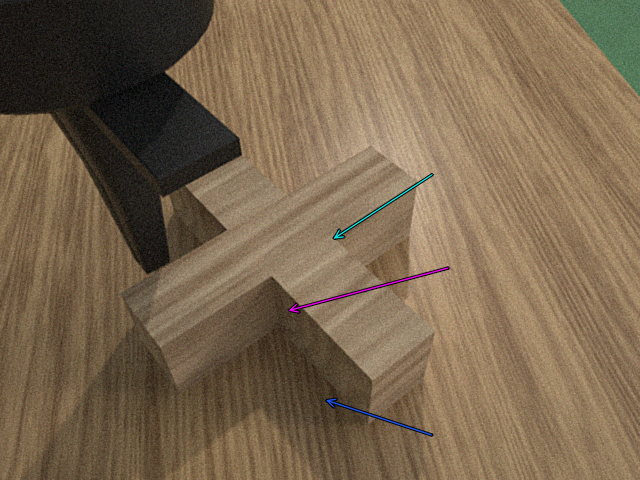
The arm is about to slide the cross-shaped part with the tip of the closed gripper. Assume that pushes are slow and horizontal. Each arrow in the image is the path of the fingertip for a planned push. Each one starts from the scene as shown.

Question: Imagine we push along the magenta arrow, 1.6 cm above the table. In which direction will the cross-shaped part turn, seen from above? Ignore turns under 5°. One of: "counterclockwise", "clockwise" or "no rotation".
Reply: clockwise

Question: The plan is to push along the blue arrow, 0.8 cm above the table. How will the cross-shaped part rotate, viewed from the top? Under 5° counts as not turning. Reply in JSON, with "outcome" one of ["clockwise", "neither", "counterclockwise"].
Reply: {"outcome": "clockwise"}

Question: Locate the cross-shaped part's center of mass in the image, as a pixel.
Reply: [282, 260]
